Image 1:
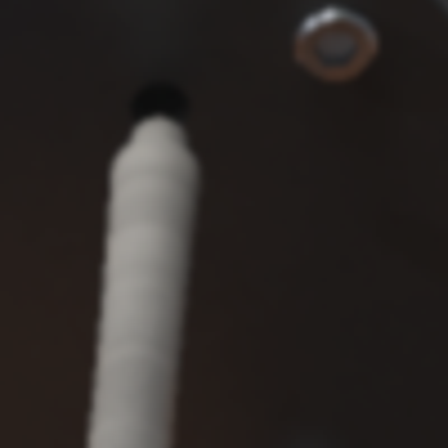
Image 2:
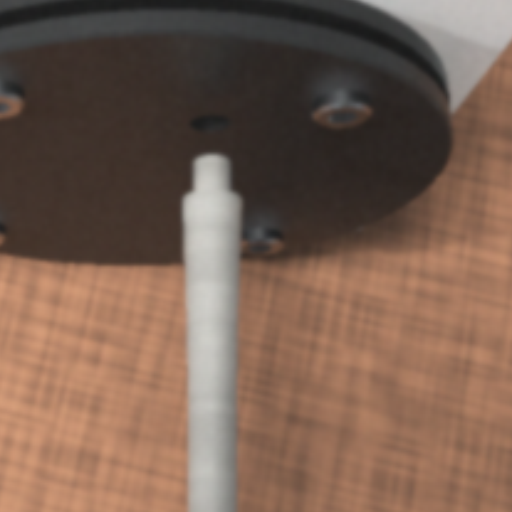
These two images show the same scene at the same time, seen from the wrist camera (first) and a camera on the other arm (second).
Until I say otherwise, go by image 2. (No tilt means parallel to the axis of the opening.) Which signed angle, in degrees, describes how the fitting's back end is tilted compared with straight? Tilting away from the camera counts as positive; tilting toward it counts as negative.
-2°

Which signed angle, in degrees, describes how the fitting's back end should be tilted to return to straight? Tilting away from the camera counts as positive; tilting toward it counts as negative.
+2°

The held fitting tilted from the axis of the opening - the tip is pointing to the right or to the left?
Right

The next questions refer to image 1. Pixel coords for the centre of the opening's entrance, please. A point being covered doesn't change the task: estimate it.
(160, 108)

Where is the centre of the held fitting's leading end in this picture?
(159, 141)

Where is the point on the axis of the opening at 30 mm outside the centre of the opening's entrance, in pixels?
(157, 361)

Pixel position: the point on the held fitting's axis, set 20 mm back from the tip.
(144, 302)

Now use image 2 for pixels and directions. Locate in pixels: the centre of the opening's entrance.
(210, 123)

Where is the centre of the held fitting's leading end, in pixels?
(212, 162)

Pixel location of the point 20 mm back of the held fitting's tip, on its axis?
(212, 335)

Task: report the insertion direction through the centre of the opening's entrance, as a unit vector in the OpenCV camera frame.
[0.03, -0.92, 0.38]

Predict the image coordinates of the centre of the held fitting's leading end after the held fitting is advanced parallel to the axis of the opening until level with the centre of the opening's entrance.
(210, 123)

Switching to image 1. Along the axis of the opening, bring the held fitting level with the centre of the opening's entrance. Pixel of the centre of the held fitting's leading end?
(160, 107)
